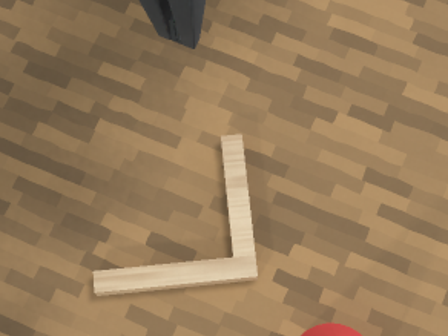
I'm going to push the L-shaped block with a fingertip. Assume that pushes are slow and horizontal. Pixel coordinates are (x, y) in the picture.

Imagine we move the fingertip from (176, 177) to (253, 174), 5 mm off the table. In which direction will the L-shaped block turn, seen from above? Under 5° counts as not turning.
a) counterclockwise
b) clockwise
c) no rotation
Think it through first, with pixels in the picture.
In the picture, it goes mostly right.
The center of mass is at (203, 240).
The push's line passes above the center of mass.
Pushing right, above the center of mass, turns it clockwise.
Answer: b
